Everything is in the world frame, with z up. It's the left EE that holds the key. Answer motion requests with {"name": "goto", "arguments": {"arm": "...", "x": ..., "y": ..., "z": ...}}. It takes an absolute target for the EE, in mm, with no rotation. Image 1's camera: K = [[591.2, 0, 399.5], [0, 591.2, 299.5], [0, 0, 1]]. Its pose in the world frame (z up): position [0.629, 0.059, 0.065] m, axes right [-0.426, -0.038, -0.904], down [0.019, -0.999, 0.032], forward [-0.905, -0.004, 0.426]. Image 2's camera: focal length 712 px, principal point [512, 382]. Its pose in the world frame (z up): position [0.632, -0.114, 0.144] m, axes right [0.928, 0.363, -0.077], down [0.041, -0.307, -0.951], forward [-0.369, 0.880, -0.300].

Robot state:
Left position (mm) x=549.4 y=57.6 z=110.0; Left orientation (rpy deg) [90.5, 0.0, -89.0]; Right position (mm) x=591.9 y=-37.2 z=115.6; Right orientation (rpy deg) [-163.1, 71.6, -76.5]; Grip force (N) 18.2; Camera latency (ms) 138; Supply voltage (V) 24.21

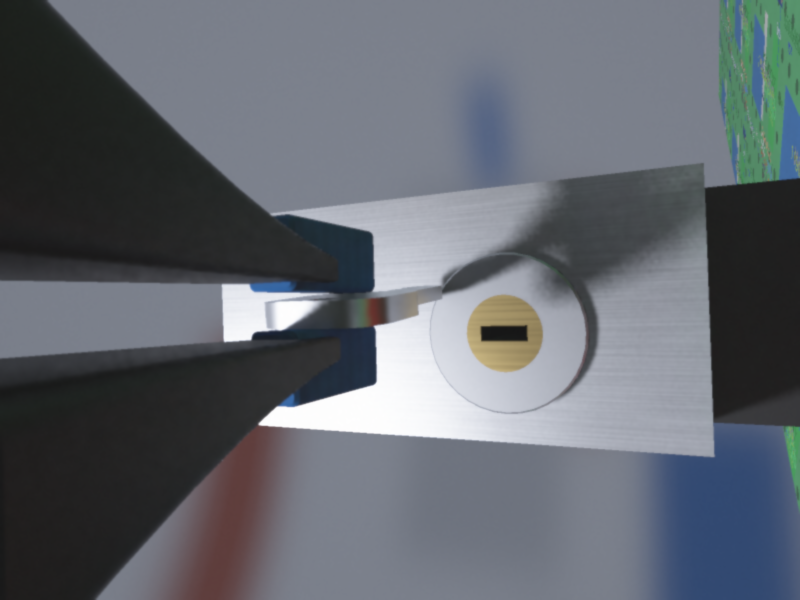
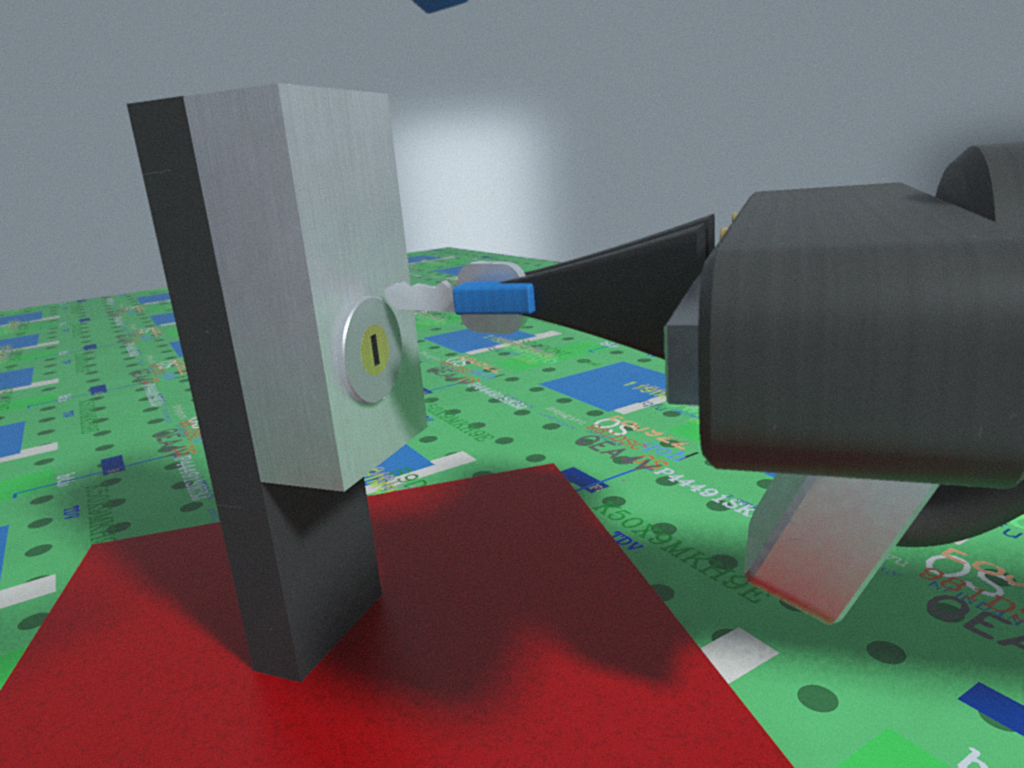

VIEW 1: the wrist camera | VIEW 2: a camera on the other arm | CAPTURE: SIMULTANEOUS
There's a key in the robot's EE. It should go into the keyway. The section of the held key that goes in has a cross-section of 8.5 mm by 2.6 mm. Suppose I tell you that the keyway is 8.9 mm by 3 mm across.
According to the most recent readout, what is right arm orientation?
[-163.1, 71.6, -76.5]

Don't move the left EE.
{"name": "goto", "arguments": {"arm": "left", "x": 549.4, "y": 57.6, "z": 110.0}}

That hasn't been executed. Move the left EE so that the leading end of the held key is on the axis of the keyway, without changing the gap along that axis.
{"name": "goto", "arguments": {"arm": "left", "x": 549.4, "y": 49.3, "z": 95.2}}
